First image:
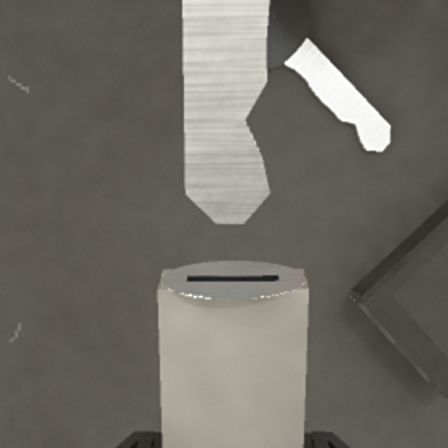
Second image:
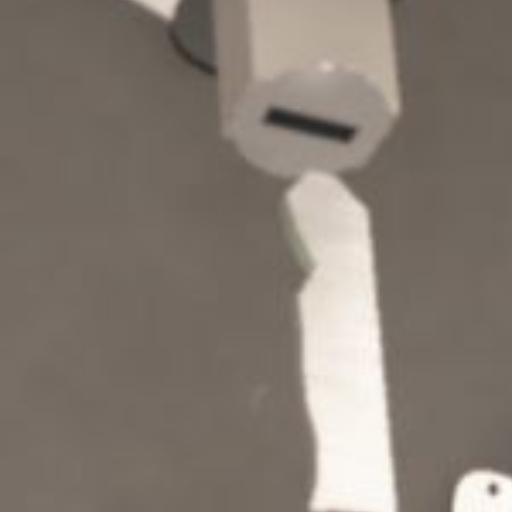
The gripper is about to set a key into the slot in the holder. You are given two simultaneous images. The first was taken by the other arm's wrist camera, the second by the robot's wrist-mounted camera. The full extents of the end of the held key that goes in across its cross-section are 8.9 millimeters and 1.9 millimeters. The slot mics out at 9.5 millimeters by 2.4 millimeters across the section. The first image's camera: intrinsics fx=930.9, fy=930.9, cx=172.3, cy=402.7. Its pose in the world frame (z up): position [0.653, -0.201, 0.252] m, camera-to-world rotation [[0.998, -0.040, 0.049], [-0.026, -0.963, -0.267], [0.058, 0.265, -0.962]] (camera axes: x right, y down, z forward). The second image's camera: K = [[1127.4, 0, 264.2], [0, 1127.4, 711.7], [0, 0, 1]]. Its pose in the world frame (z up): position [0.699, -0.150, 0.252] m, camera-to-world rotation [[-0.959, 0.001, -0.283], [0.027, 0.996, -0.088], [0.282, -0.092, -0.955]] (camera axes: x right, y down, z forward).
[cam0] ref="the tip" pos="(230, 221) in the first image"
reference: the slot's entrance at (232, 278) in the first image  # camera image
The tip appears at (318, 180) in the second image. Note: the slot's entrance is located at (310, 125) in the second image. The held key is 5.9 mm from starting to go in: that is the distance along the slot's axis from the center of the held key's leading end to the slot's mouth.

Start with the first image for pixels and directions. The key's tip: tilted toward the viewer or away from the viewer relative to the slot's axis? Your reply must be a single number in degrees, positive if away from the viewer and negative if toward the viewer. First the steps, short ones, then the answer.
If it were straight, the key would be seen about 78° from end-on
It's seen about 78° from end-on
Its rear end leans 78 - 78 = 0°
So: 0

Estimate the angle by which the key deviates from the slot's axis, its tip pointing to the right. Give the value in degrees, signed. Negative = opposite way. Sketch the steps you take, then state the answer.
Tip at (230, 221)
10 mm back along its center line: (230, 119)
If it were straight, that would be at (230, 119)
The difference has a component of 0.4 px to the right
At about 10.33 px/mm, that's 0.4 / 10.33 = 0.0 mm
Its rear end leans asin(0.0 / 10) = 0° that way
So: 0

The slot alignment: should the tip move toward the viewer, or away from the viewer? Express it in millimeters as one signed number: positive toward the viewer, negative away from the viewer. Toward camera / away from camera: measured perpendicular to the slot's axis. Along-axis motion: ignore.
0.0

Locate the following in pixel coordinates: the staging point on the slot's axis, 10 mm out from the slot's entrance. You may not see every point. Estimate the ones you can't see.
(233, 180)

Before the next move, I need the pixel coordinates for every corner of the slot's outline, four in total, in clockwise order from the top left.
(187, 276), (278, 275), (279, 281), (186, 282)

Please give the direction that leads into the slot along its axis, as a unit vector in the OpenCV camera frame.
[0.02, 0.92, 0.39]

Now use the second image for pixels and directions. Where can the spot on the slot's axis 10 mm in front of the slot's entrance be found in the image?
(318, 218)

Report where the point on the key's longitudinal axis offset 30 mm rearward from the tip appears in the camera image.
(342, 476)

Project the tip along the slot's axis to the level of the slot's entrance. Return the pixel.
(313, 125)

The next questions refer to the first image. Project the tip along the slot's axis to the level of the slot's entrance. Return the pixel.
(230, 278)
